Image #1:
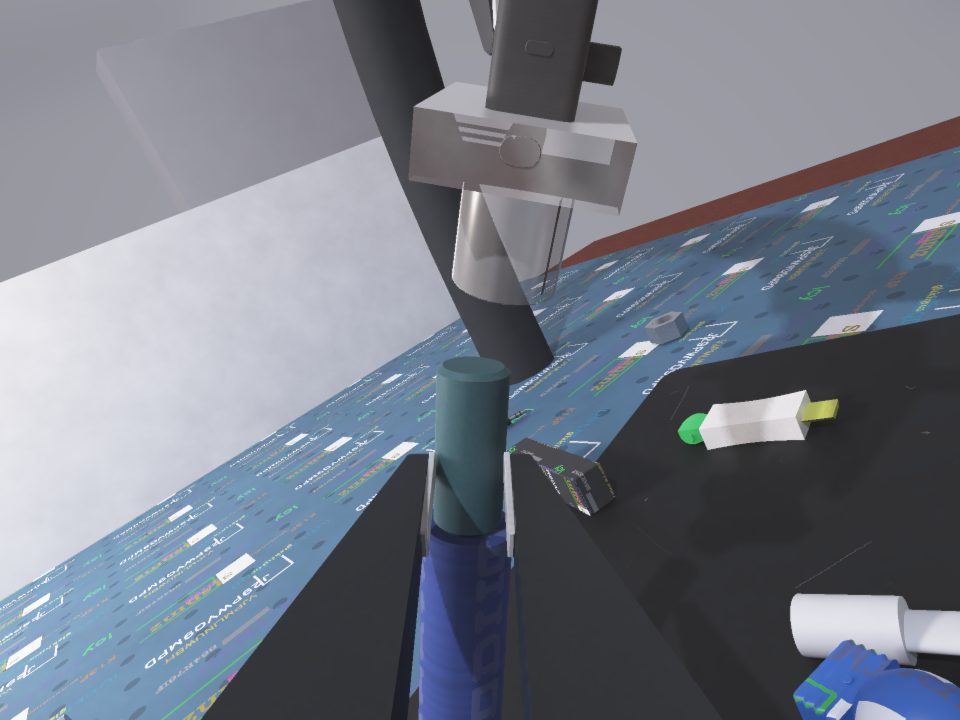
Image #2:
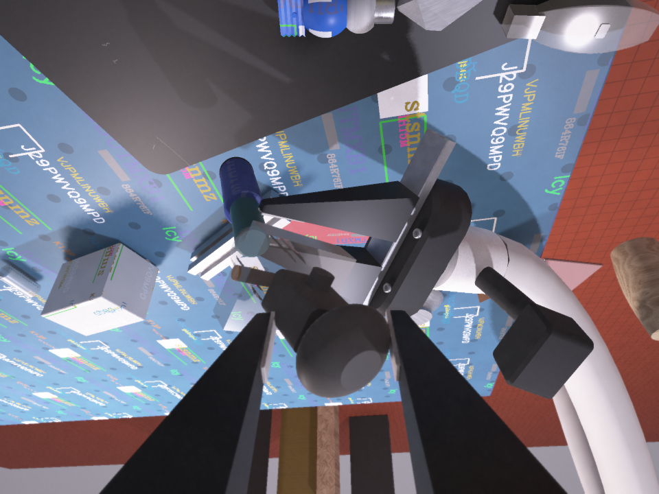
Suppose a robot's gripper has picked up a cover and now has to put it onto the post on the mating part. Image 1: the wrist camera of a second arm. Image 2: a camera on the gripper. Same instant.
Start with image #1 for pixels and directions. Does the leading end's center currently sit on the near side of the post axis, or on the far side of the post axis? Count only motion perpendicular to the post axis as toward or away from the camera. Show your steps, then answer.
Image #1: leading end at x=503, y=283, post at x=473, y=365
Image #2: leading end at x=256, y=249, post at x=252, y=243
Let g be the gap along the axis, d the offset away from image #1's camera, and s the offset to the right in image #1
s ≈ 5.0 mm
In image #1 it looks 15.4 mm out along the axis: 0.96 g + 0.28 d - 0.01 s = 15.4
In image #2 it looks 0.6 mm across the axis (right is positive): -0.86 d + 0.51 s = 0.6
Solving: g = 15.4 mm, d = 2.3 mm
Answer: far side

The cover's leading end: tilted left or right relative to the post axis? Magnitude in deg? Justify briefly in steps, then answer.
Leading end at x=503, y=283
30 mm back along its center line: x=531, y=113
If it were straight, that would be at x=512, y=110
The difference has a component of 17.9 px right
At about 5.98 px/mm, that's 17.9 / 5.98 = 3.0 mm
Its back end leans asin(3.0 / 30) = 6° that way, so its leading end points left
Answer: left, 6°

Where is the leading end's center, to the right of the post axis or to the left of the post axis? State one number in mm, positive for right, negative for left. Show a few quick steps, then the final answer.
Leading end at x=503, y=283, post at x=473, y=365
Gap along the axis ≈ 15.5 mm
Pushed straight on, it lands at x=499, y=362
Its miss has a component of 26.1 px right
Scale that way ≈ 5.23 px/mm
Offset = 26.1 / 5.23 = 5.0 mm
Answer: 5.0

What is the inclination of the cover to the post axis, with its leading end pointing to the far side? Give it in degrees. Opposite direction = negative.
14
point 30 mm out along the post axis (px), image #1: x=479, y=201
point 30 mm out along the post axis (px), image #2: x=262, y=284
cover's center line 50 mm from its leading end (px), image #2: x=324, y=328
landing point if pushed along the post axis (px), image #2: x=251, y=230
